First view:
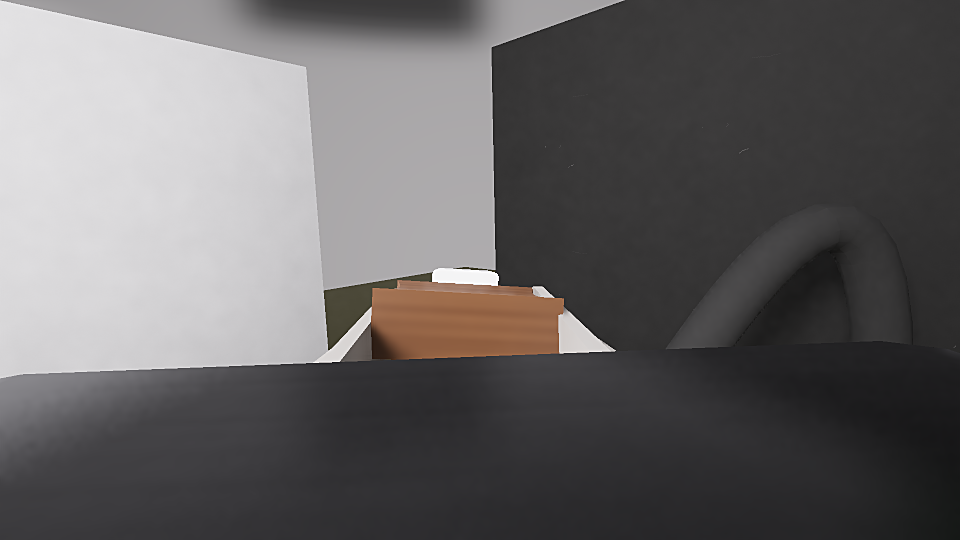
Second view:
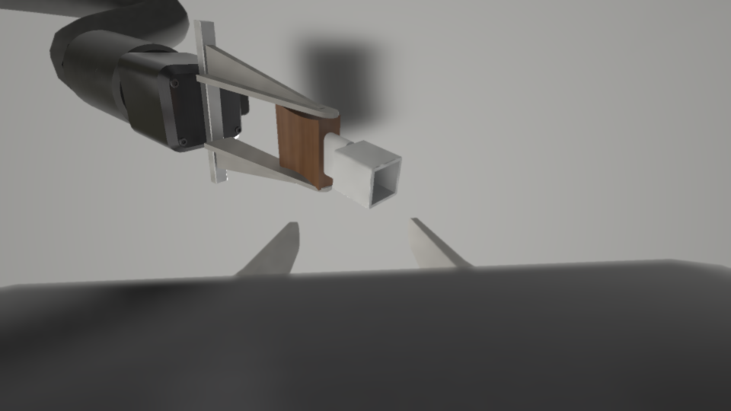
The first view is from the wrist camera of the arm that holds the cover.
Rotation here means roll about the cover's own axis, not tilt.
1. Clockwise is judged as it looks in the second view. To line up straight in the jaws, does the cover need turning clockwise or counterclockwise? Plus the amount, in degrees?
5 degrees clockwise
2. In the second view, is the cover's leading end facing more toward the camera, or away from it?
toward
